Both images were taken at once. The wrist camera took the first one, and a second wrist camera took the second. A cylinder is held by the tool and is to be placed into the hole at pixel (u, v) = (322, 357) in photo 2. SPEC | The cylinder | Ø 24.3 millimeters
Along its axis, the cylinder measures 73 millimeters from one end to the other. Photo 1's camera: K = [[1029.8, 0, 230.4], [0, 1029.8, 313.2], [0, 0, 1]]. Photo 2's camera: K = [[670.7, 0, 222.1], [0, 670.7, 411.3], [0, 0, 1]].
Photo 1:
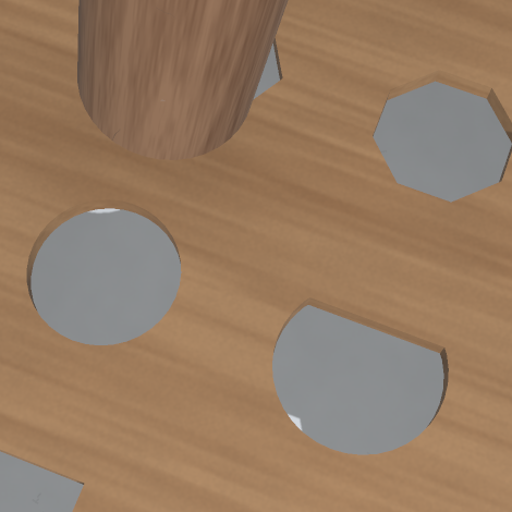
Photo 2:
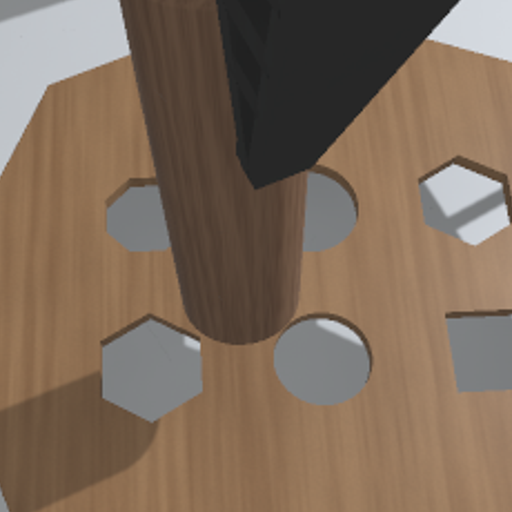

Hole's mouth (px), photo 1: (103, 270)
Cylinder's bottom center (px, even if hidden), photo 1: (165, 84)
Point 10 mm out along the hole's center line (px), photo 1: (96, 248)
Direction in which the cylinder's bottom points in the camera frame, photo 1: [-0.15, 0.29, 0.95]
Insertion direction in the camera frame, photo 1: [0.00, 0.29, 0.96]
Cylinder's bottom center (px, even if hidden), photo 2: (241, 298)
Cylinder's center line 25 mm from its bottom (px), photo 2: (235, 216)
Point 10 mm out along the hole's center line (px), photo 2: (329, 342)
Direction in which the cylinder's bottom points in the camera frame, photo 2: [0.06, 0.42, 0.91]
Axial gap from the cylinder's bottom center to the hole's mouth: 27.0 mm
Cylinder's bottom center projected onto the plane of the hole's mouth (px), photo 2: (238, 347)
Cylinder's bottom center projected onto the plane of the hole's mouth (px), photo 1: (175, 167)
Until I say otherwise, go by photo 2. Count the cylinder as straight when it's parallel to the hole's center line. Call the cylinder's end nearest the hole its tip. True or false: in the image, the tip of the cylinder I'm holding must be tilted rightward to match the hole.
False
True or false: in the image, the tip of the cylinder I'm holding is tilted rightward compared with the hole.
True
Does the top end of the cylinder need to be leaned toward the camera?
Yes
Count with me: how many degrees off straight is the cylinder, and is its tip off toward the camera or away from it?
6.8 degrees, toward the camera.
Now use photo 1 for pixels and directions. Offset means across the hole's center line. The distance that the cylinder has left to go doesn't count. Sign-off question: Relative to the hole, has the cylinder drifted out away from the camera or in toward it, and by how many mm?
Out away from the camera, 14.9 mm
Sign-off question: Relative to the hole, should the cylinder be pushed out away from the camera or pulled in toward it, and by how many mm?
In toward the camera, 14.9 mm
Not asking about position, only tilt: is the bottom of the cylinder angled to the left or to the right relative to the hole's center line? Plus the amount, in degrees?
8.5° left
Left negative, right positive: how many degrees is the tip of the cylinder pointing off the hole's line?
-8.5°
